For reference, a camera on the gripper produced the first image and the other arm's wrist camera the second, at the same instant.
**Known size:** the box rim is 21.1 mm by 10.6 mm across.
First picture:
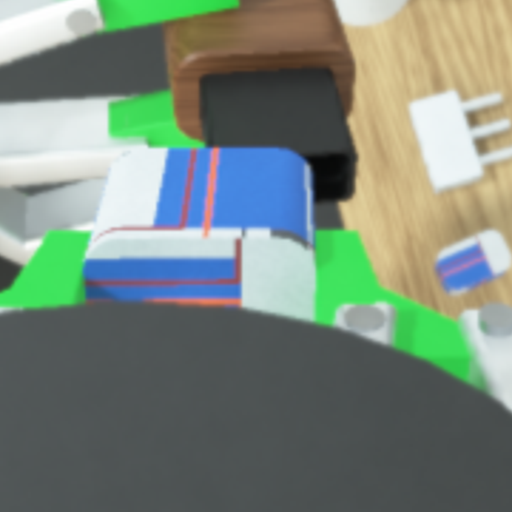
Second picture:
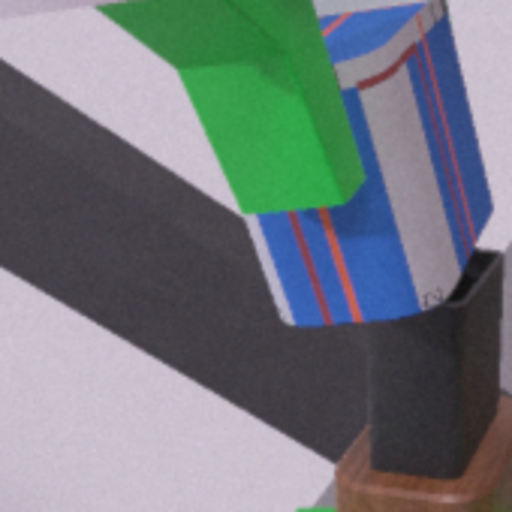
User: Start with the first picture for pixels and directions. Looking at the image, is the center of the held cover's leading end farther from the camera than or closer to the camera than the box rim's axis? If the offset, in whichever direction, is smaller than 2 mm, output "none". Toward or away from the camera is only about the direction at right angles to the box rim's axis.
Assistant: closer

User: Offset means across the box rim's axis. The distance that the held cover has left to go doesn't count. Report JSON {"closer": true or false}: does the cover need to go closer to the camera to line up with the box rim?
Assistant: {"closer": false}

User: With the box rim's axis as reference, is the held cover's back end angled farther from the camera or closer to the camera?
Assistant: closer

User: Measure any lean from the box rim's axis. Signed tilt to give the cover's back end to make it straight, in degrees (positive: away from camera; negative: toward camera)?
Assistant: +14°
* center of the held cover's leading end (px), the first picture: (212, 200)
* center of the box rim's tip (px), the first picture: (285, 181)
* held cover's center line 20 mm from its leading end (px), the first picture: (203, 282)
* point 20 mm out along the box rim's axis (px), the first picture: (308, 281)
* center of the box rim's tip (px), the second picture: (440, 272)
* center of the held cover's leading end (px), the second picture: (394, 259)
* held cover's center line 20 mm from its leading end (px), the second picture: (335, 60)
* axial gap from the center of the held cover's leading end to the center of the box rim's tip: 4.5 mm
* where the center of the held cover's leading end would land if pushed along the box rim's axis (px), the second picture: (394, 301)
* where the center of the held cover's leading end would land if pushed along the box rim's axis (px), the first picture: (208, 179)
